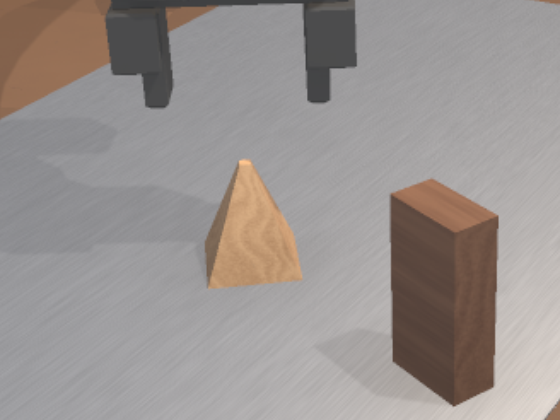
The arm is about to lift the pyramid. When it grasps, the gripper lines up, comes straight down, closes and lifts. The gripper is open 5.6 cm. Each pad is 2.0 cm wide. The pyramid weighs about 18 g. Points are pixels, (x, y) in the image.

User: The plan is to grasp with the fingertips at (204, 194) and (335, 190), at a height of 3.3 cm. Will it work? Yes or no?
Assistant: Yes
